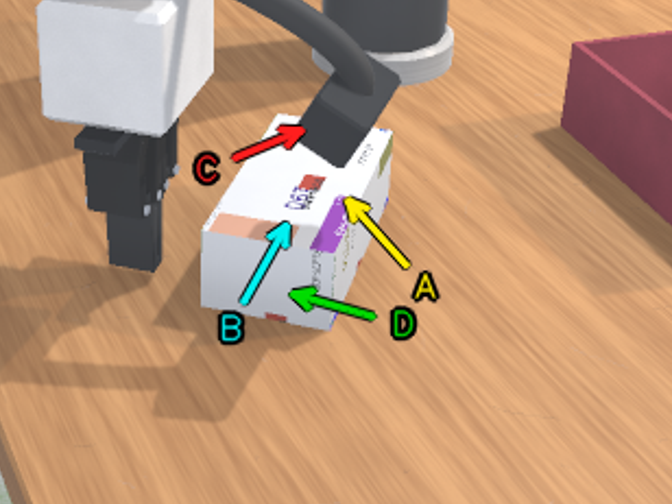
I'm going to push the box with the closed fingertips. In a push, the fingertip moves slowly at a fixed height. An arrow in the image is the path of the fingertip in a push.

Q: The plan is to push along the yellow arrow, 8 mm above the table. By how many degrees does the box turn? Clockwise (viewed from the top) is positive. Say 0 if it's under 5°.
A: -21
